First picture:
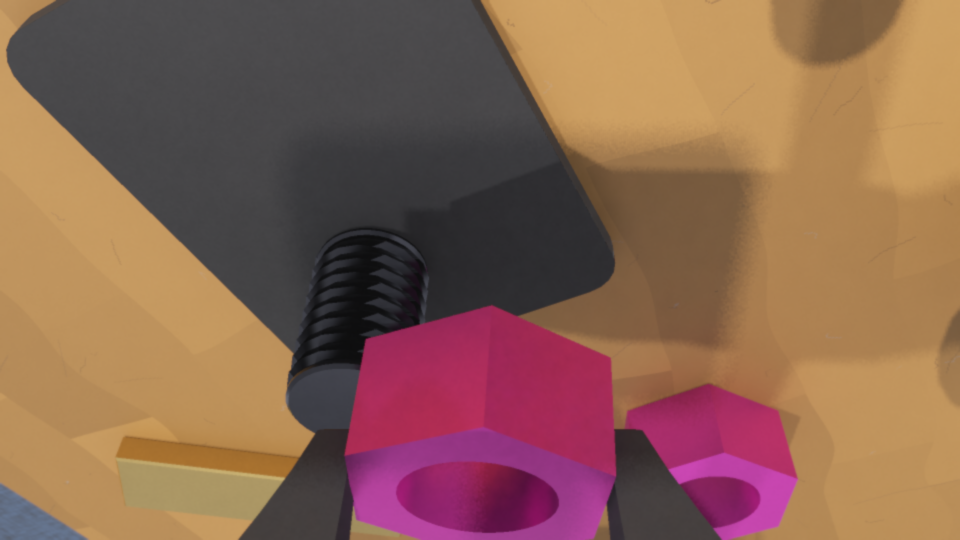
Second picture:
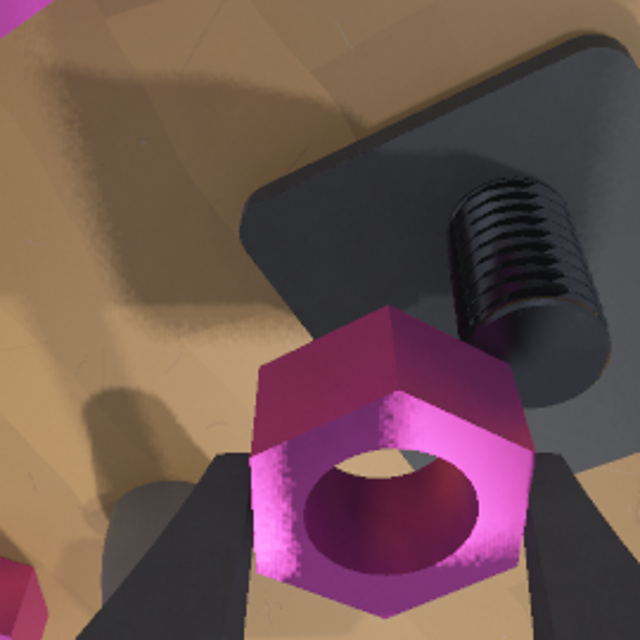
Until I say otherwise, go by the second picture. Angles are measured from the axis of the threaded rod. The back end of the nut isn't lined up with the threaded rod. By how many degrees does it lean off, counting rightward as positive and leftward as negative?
+3.3°
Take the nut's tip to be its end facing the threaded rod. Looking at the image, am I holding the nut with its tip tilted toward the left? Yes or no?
Yes
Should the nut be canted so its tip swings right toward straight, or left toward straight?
Right
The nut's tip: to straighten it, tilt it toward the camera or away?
Toward, by 5.9°.
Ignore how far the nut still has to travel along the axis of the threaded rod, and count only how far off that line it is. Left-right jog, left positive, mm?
-25.3 mm
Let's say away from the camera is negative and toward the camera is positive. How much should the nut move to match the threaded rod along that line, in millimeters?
+7.1 mm
